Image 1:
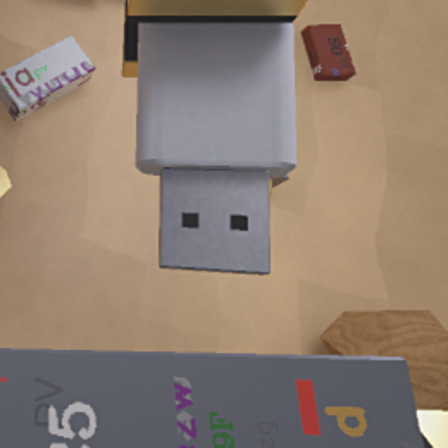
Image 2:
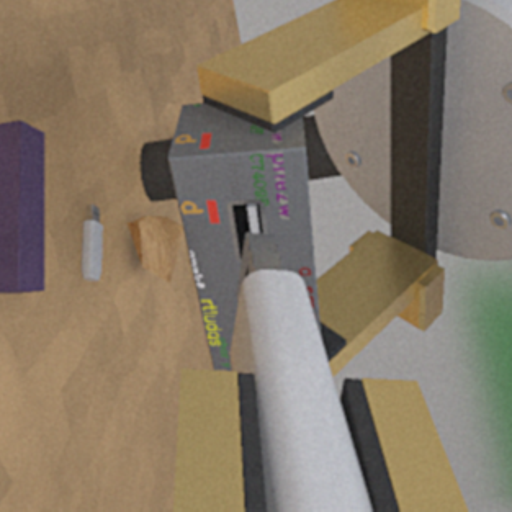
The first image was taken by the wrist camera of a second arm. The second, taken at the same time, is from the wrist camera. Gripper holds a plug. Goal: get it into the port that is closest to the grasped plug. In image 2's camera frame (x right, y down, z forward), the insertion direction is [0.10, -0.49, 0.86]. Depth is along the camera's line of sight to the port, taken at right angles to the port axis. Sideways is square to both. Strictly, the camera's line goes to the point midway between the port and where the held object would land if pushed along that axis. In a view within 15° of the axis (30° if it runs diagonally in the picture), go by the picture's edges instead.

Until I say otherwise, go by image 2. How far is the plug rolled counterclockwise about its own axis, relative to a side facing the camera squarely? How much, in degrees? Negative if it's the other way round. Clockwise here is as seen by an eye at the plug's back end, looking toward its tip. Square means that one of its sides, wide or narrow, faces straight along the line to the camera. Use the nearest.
-17
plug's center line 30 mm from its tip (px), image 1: (212, 32)
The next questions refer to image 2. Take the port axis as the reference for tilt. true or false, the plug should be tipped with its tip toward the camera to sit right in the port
true
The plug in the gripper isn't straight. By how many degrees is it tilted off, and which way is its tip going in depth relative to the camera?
4°, tip away from the camera
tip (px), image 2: (254, 263)
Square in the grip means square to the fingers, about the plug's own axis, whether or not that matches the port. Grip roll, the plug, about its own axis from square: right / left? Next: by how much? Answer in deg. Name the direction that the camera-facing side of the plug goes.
right, 3°
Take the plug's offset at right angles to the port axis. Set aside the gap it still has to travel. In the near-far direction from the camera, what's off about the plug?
It's too near the camera.
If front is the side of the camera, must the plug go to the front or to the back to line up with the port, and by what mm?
To the back, 1.7 mm.
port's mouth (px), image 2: (249, 232)
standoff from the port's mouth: 9.6 mm
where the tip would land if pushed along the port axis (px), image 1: (221, 356)
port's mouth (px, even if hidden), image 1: (203, 356)
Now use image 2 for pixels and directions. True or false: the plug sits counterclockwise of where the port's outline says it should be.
False.
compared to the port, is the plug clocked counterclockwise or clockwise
clockwise
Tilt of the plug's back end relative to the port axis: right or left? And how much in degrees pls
right, 8°
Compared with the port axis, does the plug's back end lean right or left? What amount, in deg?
right, 8°
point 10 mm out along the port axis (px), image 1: (194, 269)
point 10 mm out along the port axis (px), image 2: (247, 273)
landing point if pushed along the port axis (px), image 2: (256, 224)
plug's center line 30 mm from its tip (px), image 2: (288, 436)
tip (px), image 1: (211, 271)
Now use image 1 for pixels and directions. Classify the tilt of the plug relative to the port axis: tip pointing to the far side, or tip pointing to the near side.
far side
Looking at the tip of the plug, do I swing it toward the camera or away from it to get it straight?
Toward
